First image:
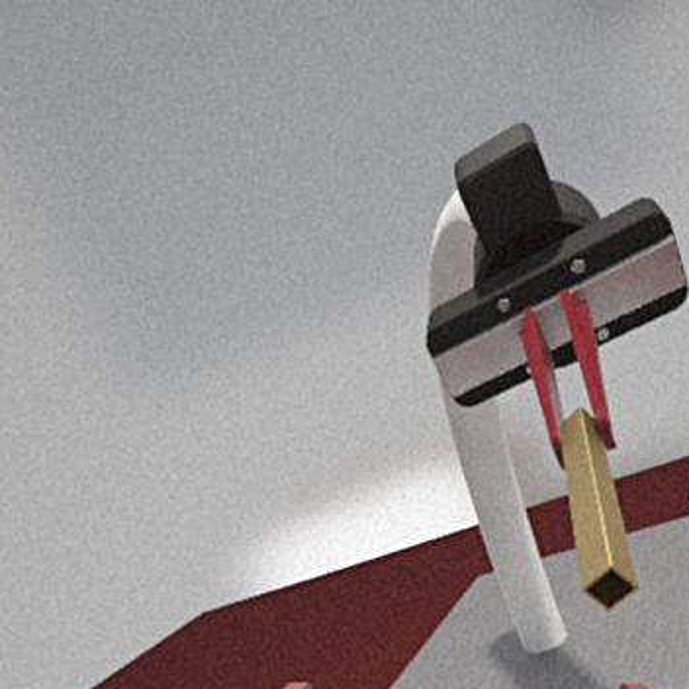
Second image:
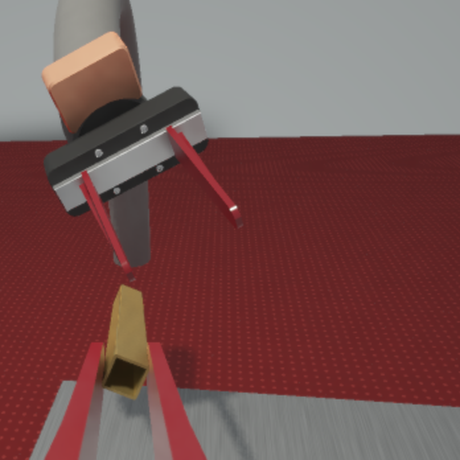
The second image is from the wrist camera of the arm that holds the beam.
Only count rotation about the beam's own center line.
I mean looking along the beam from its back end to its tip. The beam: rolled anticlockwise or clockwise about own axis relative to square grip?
Clockwise

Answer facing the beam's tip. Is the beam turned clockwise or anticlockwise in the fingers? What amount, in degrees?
22 degrees anticlockwise

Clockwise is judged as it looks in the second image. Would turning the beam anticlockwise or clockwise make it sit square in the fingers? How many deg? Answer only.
22 degrees anticlockwise

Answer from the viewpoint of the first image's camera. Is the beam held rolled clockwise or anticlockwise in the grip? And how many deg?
22 degrees anticlockwise
